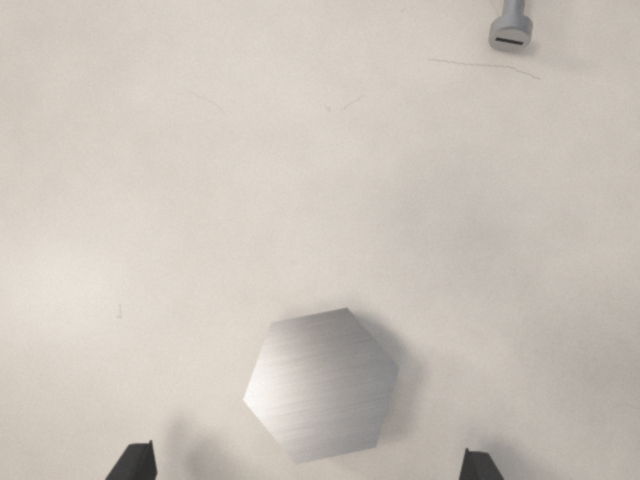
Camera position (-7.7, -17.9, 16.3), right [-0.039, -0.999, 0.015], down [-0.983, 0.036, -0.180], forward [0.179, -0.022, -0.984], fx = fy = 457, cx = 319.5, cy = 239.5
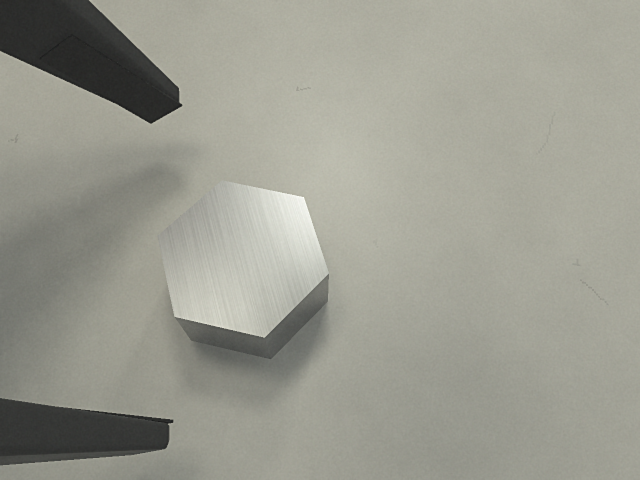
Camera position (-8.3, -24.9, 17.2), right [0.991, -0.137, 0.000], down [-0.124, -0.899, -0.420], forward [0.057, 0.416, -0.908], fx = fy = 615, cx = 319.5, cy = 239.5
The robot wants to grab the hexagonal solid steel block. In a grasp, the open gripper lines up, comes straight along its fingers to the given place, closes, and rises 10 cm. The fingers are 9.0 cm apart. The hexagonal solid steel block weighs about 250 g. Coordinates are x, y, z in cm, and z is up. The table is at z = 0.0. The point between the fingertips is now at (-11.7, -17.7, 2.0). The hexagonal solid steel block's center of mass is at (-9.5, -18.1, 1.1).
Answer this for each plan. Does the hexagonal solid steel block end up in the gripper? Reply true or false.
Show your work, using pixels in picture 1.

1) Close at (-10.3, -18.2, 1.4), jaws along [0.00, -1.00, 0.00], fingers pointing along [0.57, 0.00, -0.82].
Open fingertips: (178, 411) and (467, 399)
Their height above the table: 1.4 cm
Way in: clear.
The fingers overlap it by 1.5 cm from their tips.
Width at the pads: 4.4 cm
Once gripped, the pads press on it about 10° from head-on.
Weight: about 250 g
Center of mass: (321, 379)
The pads can hold that.
Answer: true
